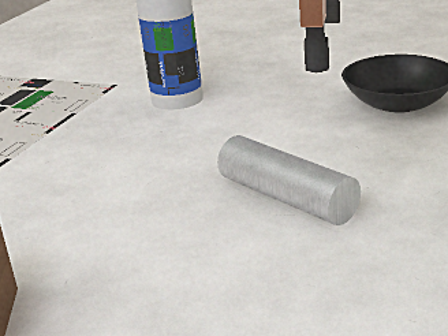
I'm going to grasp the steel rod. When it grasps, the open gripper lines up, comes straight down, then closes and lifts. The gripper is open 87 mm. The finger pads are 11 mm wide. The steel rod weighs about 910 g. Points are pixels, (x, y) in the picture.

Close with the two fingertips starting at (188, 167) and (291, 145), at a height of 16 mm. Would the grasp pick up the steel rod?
No
